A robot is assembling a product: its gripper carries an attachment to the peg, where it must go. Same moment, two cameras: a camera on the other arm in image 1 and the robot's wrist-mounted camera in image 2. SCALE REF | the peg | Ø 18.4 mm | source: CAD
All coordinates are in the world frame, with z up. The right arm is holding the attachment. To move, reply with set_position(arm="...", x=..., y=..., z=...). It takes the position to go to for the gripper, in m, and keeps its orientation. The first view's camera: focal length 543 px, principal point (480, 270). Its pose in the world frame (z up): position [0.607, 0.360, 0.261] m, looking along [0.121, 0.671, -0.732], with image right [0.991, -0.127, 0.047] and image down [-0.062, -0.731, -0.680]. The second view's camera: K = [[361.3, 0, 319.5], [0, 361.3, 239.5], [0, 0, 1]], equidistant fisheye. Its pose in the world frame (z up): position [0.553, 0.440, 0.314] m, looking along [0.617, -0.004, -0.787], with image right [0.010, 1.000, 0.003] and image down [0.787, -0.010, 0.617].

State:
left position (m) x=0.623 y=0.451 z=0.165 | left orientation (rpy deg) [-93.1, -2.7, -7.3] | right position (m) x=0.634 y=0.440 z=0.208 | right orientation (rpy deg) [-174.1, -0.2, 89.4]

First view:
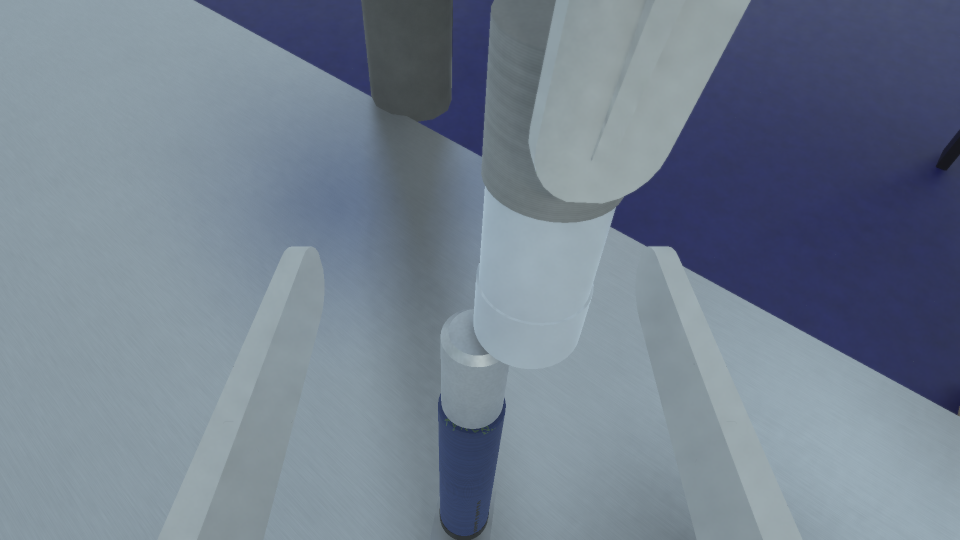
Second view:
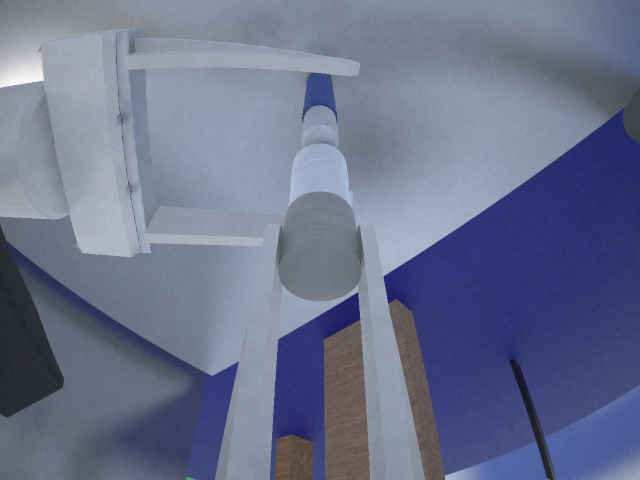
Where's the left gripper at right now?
x=0.623 y=0.451 z=0.165
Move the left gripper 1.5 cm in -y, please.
set_position(arm="left", x=0.623, y=0.436, z=0.165)
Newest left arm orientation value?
[-93.1, -2.7, -7.3]
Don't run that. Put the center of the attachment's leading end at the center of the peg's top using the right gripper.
set_position(arm="right", x=0.622, y=0.440, z=0.206)
